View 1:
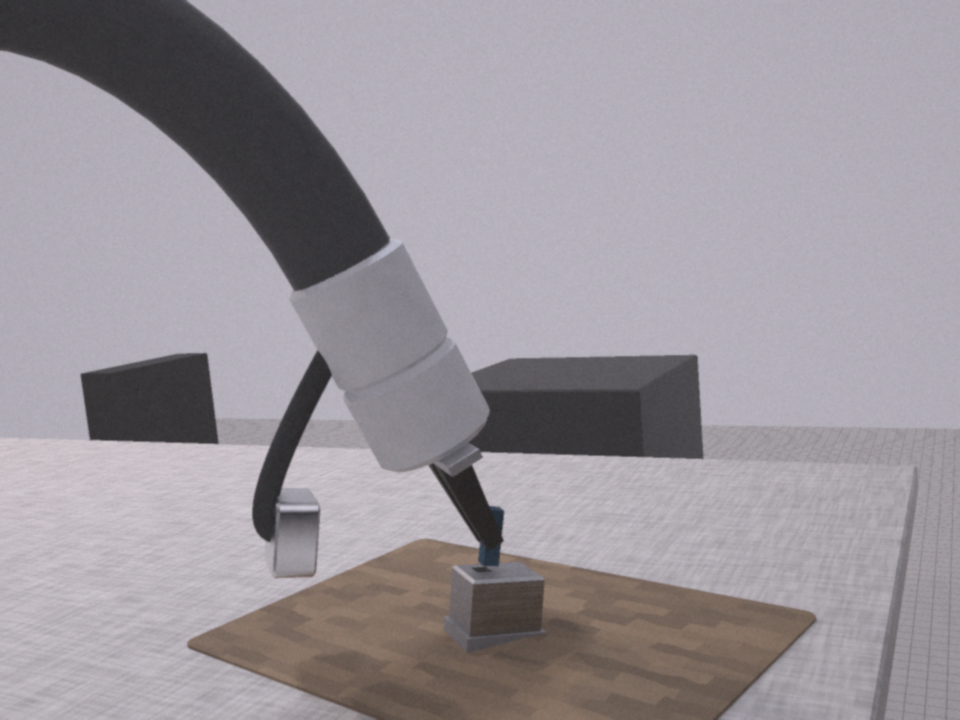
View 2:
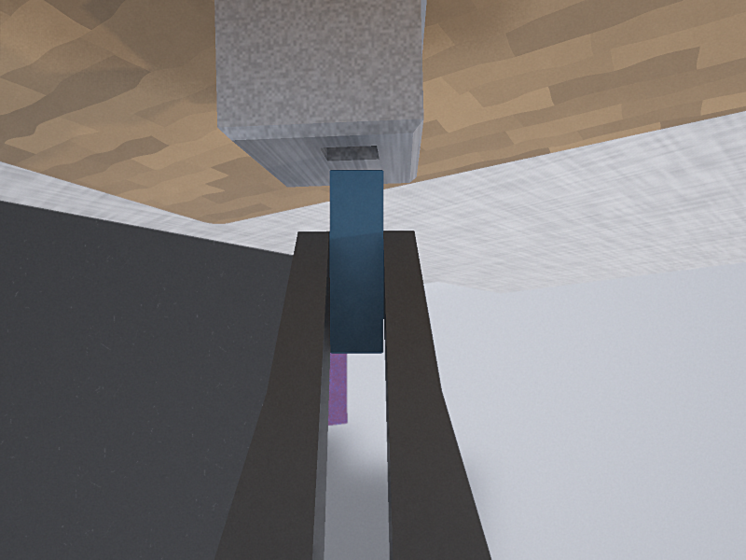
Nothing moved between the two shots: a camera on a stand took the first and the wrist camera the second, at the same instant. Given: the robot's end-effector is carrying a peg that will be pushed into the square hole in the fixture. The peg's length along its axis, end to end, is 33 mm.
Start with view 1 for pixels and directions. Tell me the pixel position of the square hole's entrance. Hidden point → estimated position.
x=481, y=569

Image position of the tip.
x=488, y=564

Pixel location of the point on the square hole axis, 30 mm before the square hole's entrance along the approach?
x=484, y=519

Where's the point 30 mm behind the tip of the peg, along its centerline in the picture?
x=493, y=514

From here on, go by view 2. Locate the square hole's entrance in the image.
x=350, y=153

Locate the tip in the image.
x=357, y=174

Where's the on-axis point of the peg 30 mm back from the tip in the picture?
x=357, y=331

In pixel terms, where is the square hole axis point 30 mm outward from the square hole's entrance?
x=354, y=318

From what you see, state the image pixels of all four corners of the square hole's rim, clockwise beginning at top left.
x=319, y=147, x=376, y=145, x=379, y=159, x=327, y=161

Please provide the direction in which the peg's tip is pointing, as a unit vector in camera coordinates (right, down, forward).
[0.00, -1.00, -0.02]

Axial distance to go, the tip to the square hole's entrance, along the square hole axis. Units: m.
0.0028 m

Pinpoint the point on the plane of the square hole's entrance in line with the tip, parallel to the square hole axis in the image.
x=356, y=159

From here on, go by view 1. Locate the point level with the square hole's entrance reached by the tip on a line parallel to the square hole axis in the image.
x=488, y=568

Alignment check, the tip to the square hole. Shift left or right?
left

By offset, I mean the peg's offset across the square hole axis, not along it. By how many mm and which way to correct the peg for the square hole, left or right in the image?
3.7 mm left

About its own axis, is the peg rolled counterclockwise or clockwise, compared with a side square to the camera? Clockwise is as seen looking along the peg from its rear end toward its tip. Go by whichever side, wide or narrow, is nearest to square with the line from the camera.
counterclockwise

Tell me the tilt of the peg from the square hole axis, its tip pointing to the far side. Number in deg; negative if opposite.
1

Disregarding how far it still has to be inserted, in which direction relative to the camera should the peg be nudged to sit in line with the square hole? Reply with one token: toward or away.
toward
